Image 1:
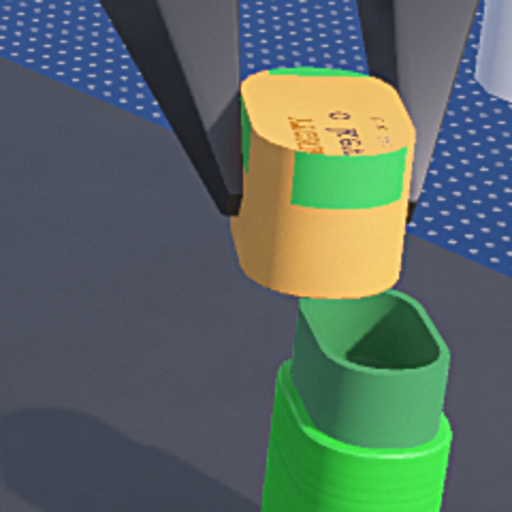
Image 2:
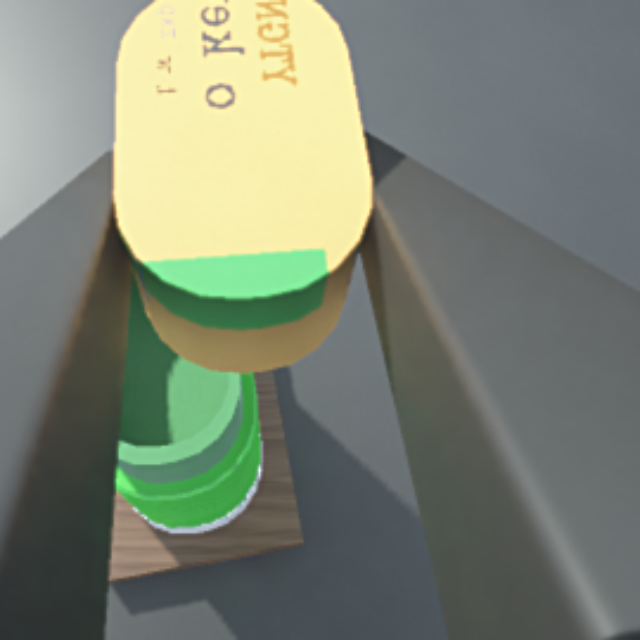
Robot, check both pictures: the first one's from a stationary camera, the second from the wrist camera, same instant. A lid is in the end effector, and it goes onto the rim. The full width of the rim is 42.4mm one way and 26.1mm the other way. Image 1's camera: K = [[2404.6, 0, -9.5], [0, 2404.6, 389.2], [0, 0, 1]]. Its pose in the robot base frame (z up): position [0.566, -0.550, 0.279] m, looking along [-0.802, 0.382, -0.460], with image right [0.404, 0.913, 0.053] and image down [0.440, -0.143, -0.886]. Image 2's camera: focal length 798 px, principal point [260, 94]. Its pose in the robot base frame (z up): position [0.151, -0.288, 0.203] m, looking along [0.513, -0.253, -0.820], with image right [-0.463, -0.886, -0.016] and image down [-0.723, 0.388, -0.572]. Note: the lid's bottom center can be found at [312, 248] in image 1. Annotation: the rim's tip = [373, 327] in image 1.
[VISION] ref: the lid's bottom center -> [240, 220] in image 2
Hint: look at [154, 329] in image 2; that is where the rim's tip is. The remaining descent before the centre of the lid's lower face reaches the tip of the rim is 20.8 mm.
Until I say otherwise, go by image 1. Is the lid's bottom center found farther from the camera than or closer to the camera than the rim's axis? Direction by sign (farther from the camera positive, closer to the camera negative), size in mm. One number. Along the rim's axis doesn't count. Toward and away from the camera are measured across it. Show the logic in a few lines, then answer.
Image 1: bottom at [312, 248], rim at [373, 327]
Image 2: bottom at [240, 220], rim at [154, 329]
Let g be the gap along the axis, d the offset away from image 1's camera, and s the offset to the right in image 1
s ≈ -13.9 mm
In image 1 it looks 13.8 mm out along the axis: 0.91 g + 0.42 d + 0.01 s = 13.8
In image 2 it looks 10.0 mm out along the axis: 0.35 g - 0.8 d + 0.48 s = 10.0
Solving: g = 20.7 mm, d = -11.8 mm
Final answer: -11.8
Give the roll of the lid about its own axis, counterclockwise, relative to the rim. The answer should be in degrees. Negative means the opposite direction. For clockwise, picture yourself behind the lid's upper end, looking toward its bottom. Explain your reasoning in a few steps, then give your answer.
Across its bottom, its midline runs from [235, 247] to [389, 250]
Matched to the rim, that would run from [236, 250] to [388, 247]
So it's rolled about 5° clockwise
Final answer: -5
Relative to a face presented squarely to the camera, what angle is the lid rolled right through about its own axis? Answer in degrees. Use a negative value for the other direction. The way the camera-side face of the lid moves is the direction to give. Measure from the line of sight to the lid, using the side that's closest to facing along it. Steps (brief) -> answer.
Across its bottom, its midline runs from [235, 247] to [389, 250]
Square to the camera, that would run from [235, 241] to [391, 255]
So it's rolled about 10° right
Final answer: 10
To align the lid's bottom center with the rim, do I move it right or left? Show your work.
Bottom at [312, 248], rim at [373, 327]
Gap along the axis ≈ 20.8 mm
Pushed straight on, it lands at [300, 344]
Its miss has a component of 69.7 px left
Scale that way ≈ 5.01 px/mm
Offset = 69.7 / 5.01 = 13.9 mm
Final answer: Right
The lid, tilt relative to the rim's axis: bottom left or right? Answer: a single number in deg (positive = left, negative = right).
-1
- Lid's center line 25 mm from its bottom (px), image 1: [324, 129]
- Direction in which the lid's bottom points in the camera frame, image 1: [-0.03, 0.89, 0.46]
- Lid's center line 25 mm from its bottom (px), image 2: [238, 134]
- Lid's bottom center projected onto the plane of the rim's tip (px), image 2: [245, 272]
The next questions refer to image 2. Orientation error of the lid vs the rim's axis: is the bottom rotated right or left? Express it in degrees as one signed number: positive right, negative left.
-1
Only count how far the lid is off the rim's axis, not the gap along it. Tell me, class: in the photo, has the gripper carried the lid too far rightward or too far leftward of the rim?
It has carried it too far rightward.
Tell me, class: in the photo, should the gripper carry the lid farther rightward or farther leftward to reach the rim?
It should carry it farther leftward.
